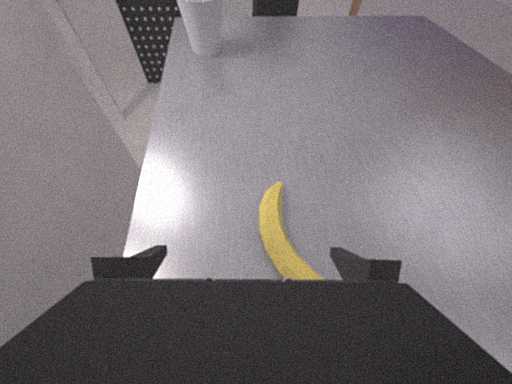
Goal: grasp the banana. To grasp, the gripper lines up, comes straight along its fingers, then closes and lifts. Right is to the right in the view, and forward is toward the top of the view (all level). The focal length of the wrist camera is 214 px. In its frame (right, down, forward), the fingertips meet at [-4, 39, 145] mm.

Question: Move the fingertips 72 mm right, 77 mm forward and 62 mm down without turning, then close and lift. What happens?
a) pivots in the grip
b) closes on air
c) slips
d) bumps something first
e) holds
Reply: d

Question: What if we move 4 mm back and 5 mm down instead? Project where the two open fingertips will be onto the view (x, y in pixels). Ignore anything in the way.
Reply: [167, 257] and [329, 259]
